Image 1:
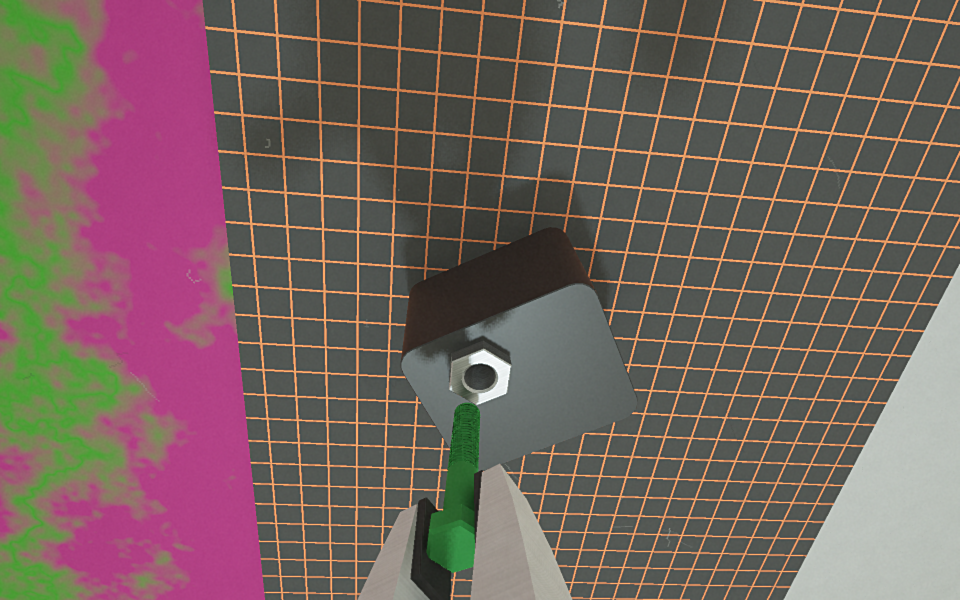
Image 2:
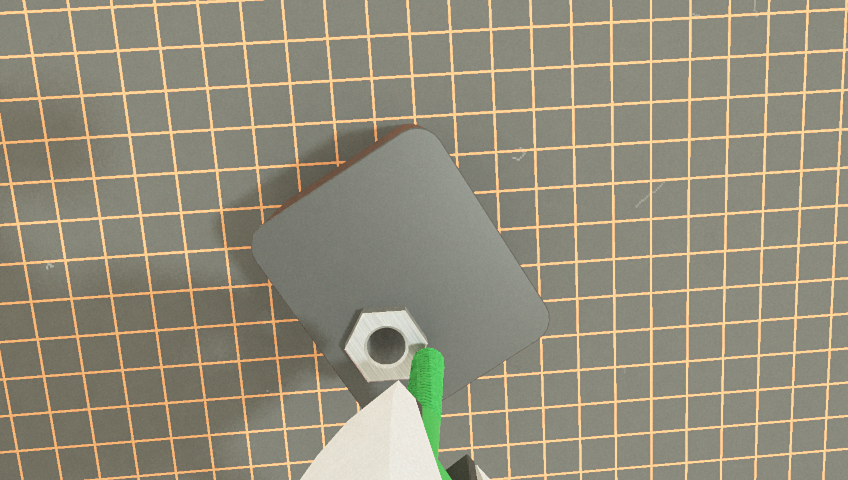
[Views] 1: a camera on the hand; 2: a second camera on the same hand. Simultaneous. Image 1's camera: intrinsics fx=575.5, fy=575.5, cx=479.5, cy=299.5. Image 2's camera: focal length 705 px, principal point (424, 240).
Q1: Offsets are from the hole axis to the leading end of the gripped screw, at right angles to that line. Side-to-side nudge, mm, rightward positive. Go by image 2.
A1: -10 mm
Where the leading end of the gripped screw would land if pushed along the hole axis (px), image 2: (427, 355)
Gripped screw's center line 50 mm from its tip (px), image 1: (457, 534)
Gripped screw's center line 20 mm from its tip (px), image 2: (423, 403)
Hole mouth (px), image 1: (480, 378)
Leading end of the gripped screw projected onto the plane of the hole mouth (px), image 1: (466, 404)
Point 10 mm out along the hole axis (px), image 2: (386, 361)
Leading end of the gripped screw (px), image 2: (428, 361)
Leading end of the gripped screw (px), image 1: (467, 413)
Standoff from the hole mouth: 4 mm
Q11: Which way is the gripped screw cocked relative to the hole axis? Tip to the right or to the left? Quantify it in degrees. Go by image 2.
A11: Right, 7.1 degrees
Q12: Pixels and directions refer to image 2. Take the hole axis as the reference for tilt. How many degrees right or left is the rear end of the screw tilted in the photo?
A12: 7.1° left.
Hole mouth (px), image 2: (386, 347)
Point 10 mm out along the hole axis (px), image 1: (482, 399)
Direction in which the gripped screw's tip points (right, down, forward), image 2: [0.06, -0.27, 0.96]
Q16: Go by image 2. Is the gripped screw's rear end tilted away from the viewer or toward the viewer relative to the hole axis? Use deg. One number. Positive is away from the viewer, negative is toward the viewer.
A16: 4.7
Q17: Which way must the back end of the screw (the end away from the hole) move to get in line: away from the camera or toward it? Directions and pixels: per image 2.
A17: Toward it
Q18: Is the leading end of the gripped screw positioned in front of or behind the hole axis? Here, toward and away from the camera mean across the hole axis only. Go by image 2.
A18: Behind
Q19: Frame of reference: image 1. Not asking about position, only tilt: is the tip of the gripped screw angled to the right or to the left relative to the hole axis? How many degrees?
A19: Right, 3.8 degrees
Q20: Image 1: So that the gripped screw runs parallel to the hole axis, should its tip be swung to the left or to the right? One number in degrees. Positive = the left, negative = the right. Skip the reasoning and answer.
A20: 3.8
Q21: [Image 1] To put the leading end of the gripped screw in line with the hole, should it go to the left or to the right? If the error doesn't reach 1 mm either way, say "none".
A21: Right
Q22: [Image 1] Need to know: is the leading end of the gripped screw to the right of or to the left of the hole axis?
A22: Left
